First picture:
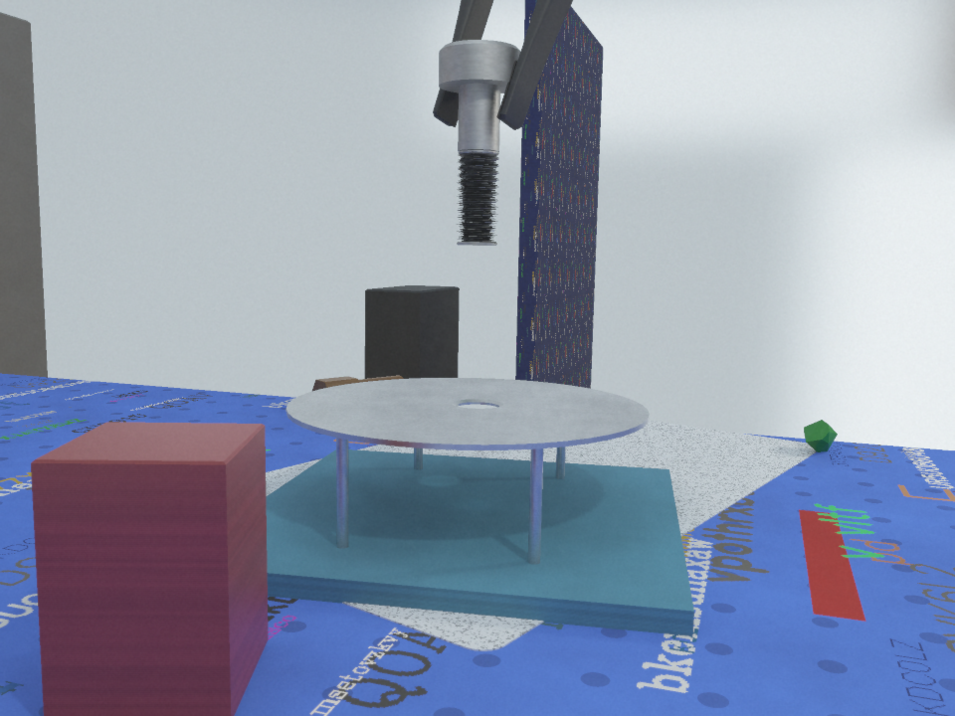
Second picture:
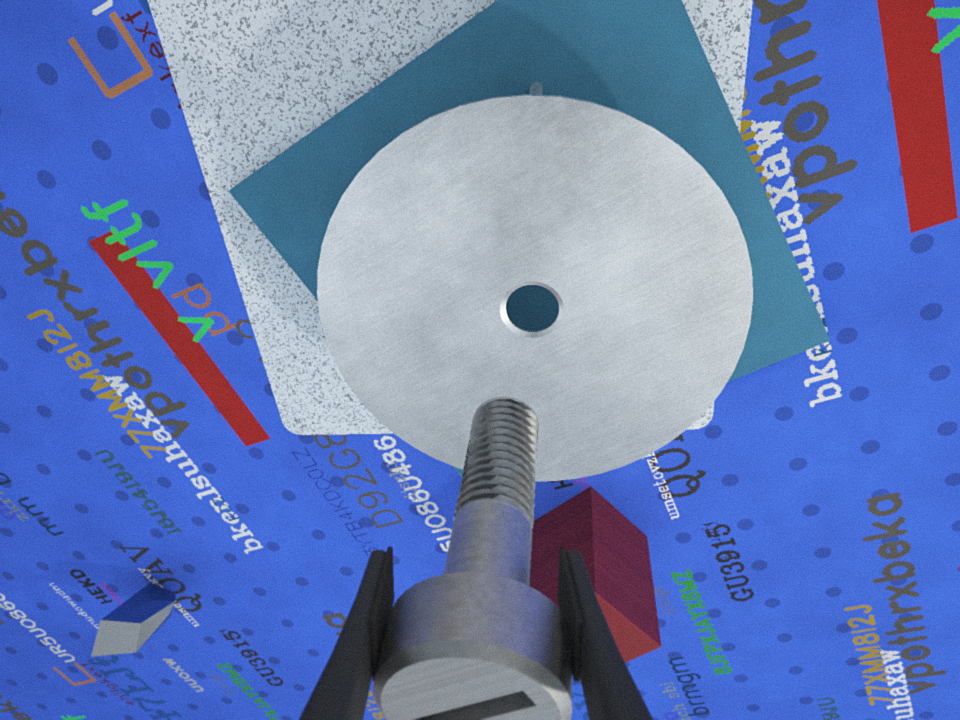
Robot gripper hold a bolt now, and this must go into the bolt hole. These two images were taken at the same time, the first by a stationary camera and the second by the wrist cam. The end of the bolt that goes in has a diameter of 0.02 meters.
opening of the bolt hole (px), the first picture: (477, 403)
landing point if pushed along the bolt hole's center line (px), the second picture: (520, 303)
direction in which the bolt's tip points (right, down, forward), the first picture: [-0.02, 0.99, 0.13]
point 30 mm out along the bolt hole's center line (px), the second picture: (528, 350)
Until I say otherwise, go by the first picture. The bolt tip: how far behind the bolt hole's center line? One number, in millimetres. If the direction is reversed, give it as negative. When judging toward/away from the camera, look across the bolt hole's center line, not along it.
5.1
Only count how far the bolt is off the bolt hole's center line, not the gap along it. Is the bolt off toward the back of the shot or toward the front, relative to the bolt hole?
Toward the back
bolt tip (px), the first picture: (476, 245)
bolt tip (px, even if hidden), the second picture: (505, 421)
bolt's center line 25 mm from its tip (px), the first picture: (477, 191)
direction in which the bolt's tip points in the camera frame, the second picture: [0.11, -0.54, 0.84]
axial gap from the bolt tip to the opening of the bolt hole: 74.8 mm
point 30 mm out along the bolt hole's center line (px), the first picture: (478, 341)
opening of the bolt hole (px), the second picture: (532, 310)
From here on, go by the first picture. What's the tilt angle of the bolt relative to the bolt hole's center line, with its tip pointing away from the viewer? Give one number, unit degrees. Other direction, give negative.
0
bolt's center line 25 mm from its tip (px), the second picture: (498, 479)
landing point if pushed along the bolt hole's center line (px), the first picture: (473, 401)
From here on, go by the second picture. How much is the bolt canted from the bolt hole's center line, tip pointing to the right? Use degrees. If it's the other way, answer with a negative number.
0
